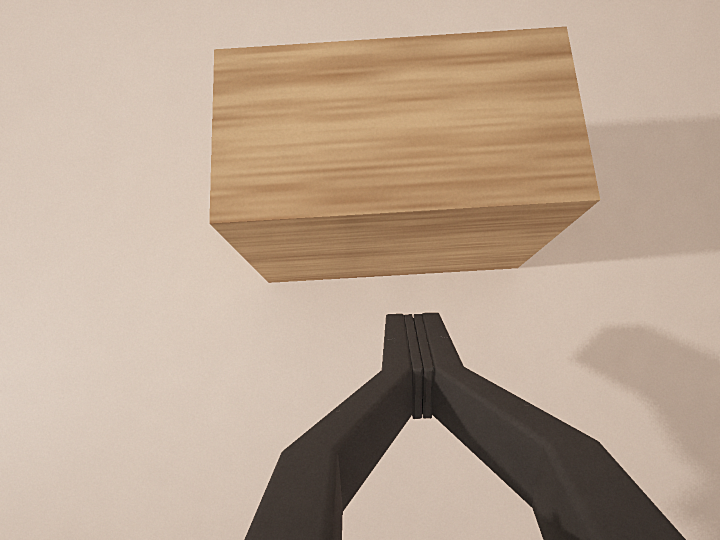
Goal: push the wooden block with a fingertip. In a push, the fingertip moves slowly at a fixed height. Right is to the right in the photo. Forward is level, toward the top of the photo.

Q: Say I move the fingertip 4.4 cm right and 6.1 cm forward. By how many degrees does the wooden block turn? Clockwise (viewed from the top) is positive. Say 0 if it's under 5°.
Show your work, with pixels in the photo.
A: The push goes from (412, 336) to (559, 121).
In the photo, it goes mostly up.
The center of mass is at (391, 177). Projected to the push's height, it's at (393, 149).
The push's line passes right of the center of mass.
Pushing up, right of the center of mass, turns it counterclockwise.
Answer: -32
